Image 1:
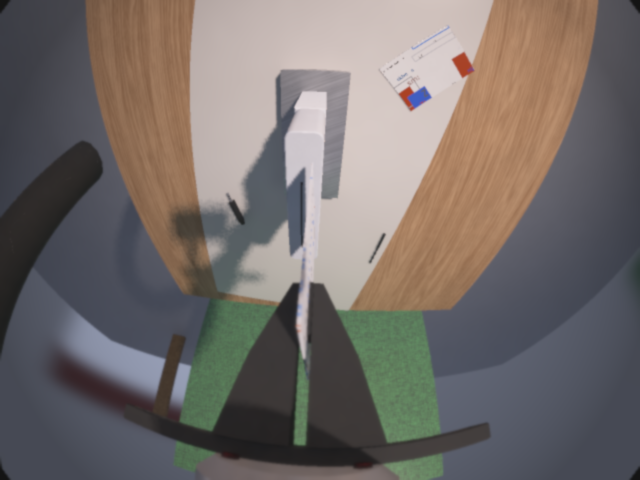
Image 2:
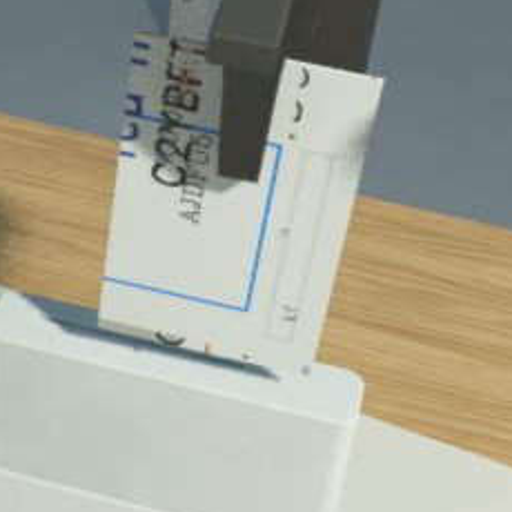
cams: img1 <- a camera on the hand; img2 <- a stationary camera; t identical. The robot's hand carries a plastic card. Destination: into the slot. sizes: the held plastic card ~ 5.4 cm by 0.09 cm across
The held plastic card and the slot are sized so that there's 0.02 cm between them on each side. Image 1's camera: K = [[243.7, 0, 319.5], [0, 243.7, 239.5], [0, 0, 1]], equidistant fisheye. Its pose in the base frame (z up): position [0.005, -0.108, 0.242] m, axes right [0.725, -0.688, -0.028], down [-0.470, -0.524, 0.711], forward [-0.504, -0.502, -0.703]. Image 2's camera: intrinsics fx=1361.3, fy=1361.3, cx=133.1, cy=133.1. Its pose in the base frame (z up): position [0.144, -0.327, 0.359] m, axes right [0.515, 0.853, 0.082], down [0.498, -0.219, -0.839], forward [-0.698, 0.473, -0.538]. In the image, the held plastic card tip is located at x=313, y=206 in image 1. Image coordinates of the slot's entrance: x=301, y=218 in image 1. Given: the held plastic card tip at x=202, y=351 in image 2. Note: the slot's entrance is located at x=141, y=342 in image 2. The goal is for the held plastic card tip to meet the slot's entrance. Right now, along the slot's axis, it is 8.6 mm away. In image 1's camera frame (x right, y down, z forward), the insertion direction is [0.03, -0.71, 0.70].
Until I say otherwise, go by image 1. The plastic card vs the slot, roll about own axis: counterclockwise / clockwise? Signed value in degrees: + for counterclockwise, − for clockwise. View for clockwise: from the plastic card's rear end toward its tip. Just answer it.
3
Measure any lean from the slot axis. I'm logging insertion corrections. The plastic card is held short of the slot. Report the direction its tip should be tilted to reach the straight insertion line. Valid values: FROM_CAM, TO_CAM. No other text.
TO_CAM
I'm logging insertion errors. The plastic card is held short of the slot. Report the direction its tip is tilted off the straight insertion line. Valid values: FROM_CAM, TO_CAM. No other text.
FROM_CAM
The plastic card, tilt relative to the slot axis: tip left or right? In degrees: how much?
0°
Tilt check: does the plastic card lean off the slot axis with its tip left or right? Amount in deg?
0°
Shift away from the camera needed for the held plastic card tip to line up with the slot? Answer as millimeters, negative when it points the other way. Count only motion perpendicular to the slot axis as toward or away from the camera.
18
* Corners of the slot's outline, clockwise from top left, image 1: x=300, y=183, x=302, y=183, x=302, y=246, x=300, y=246
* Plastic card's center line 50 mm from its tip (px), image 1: x=309, y=277
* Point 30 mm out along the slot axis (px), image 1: x=297, y=254
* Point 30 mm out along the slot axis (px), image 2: x=151, y=250
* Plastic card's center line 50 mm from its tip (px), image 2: x=233, y=189
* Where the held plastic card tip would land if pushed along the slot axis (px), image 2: x=199, y=376
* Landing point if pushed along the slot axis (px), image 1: x=314, y=197
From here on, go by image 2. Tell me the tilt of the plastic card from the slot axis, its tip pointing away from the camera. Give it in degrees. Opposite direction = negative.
1
